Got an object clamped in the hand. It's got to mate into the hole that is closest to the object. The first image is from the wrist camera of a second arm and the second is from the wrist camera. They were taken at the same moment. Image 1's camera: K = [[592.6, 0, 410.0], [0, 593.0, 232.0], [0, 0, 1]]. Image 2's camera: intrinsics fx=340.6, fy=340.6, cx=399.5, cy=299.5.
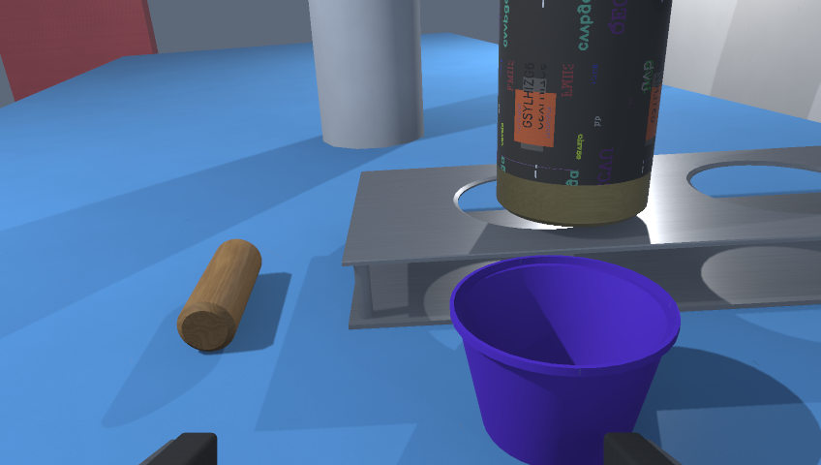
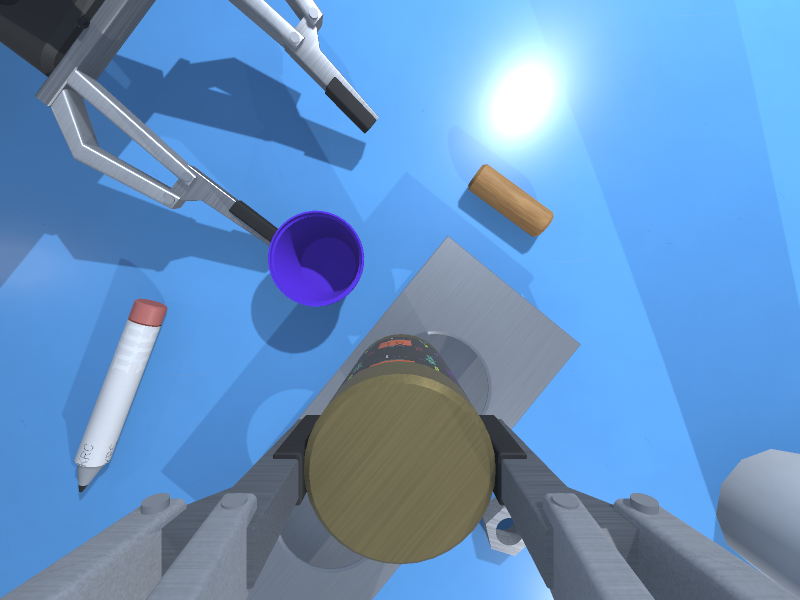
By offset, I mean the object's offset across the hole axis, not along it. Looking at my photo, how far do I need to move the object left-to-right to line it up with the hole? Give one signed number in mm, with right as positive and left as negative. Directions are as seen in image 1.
-12 mm
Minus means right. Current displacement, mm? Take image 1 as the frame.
-12 mm
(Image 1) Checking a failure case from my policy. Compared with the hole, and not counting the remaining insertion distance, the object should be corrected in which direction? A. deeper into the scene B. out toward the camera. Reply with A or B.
A
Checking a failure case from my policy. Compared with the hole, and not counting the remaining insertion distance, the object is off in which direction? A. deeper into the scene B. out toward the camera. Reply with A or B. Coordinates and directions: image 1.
B
